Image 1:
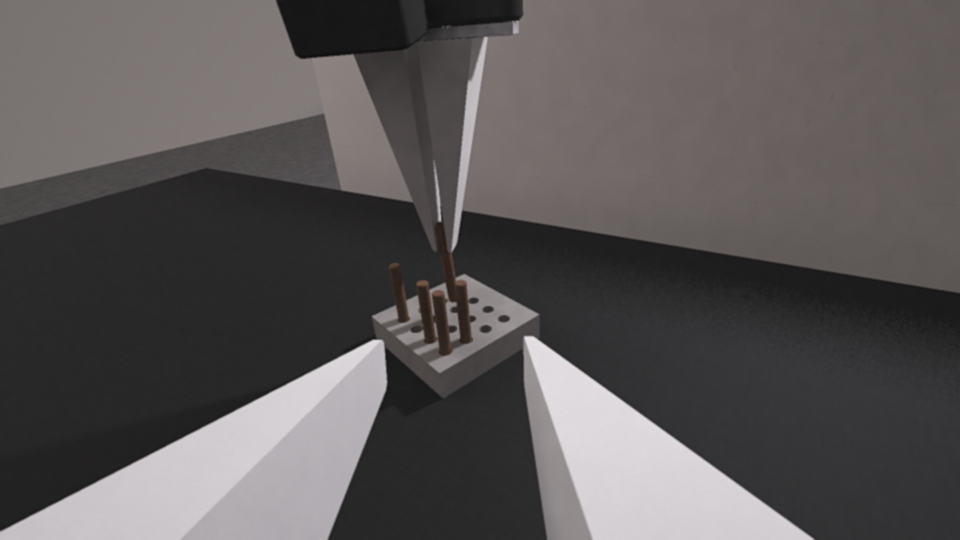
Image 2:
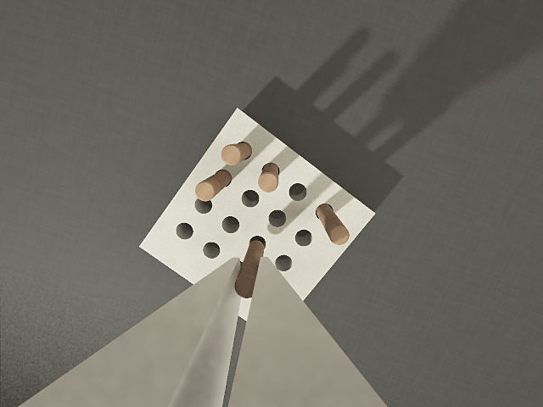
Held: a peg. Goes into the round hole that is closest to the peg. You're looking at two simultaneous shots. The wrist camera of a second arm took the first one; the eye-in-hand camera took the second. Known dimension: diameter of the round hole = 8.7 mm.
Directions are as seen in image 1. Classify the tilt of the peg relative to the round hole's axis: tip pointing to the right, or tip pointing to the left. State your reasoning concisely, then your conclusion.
Tip at (453, 299)
50 mm back along its center line: (443, 238)
If it were straight, that would be at (446, 234)
The difference has a component of 3.9 px to the left
At about 1.57 px/mm, that's 3.9 / 1.57 = 2.5 mm
Its rear end leans asin(2.5 / 50) = 3° that way, so its tip points to the right
Answer: right

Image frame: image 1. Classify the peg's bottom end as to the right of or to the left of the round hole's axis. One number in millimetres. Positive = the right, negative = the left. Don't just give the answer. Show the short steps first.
Tip at (453, 299), round hole at (455, 309)
Gap along the axis ≈ 8.9 mm
Pushed straight in, it lands at (455, 310)
Its miss has a component of 0.4 px to the left
Scale that way ≈ 1.42 px/mm
Offset = 0.4 / 1.42 = 0.3 mm
Answer: -0.3

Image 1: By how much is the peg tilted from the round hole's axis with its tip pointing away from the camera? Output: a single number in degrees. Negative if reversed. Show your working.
If it were straight, the peg would be seen about 58° from end-on
It's seen about 52° from end-on
Its rear end leans 58 - 52 = 6° nearer to the camera, so its tip points further from the camera
Answer: 6

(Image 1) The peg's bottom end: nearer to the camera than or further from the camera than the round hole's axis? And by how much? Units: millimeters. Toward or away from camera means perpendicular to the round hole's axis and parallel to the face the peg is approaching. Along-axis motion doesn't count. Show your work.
Image 1: tip at (453, 299), round hole at (455, 309)
Image 2: tip at (256, 248), round hole at (257, 244)
Let g be the gap along the axis, d the offset away from image 1's camera, and s the offset to the right in image 1
s ≈ -0.3 mm
In image 1 it looks 7.0 mm out along the axis: 0.84 g + 0.55 d = 7.0
In image 2 it looks 1.9 mm out along the axis: 0.3 g + 0.82 d + 0.48 s = 1.9
Solving: g = 8.8 mm, d = -0.7 mm
Answer: 0.7 mm nearer
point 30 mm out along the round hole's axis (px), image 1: (451, 272)
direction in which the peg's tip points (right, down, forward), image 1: [0.10, 0.82, 0.57]
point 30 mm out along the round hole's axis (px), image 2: (253, 265)
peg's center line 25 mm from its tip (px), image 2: (253, 260)
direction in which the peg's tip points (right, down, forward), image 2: [0.01, -0.07, 1.00]
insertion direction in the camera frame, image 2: [0.02, -0.18, 0.98]
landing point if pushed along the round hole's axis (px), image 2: (257, 242)

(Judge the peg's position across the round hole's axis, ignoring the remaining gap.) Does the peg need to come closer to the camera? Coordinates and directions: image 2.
No.

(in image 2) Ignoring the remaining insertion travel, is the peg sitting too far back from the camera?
No.
